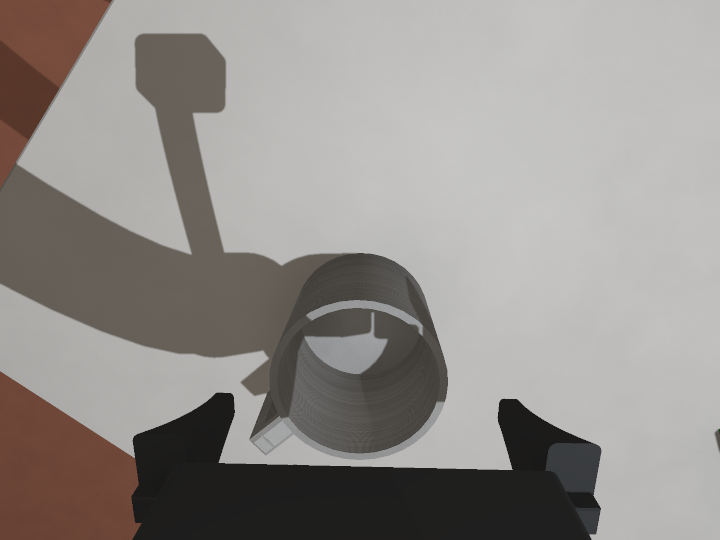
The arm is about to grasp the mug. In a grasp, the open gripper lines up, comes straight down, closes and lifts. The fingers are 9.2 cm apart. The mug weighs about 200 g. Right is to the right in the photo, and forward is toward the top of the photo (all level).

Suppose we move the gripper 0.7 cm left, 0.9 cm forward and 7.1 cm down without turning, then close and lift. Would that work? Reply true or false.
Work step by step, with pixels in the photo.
Open fingertips: (257, 307) and (447, 310)
Their height above the table: 4.9 cm
Way in: clear.
The fingers overlap it by 2.9 cm from their tips.
Width at the pads: 7.2 cm
Once gripped, the pads press on it about 15° from head-on.
Weight: about 200 g
Center of mass: (352, 347), 2.9 cm horizontally from the middle of where it's gripped
The pads can hold that.
Answer: true
